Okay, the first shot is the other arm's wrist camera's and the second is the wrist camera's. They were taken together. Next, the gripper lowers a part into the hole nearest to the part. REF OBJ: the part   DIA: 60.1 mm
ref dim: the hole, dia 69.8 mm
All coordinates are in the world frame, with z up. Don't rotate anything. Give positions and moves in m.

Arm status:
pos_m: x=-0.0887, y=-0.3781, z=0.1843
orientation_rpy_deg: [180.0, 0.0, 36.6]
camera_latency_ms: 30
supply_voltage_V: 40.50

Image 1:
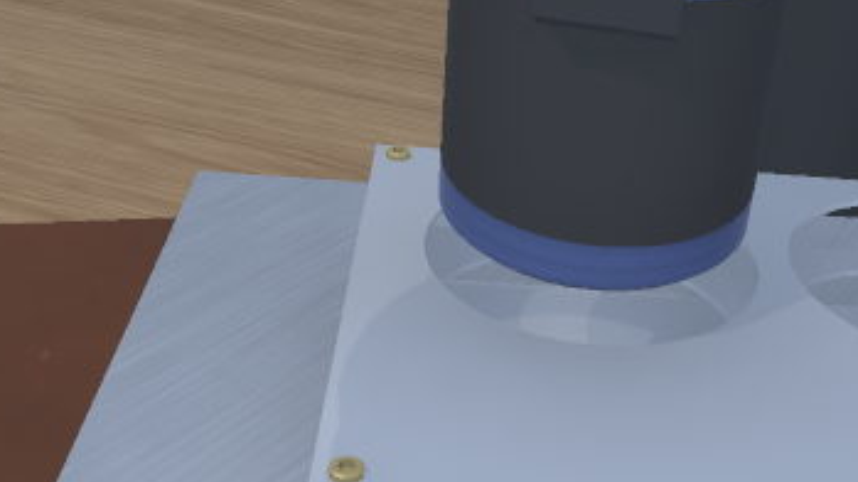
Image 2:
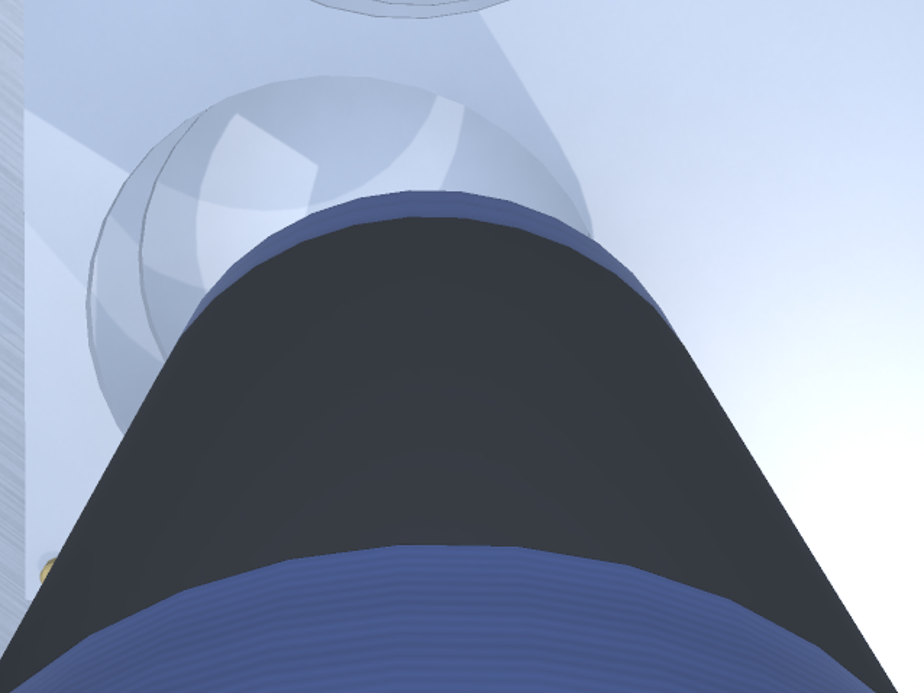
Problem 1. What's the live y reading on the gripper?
-0.3781 m
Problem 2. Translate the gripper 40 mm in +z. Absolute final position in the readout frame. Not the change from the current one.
x=-0.0887, y=-0.3781, z=0.2243
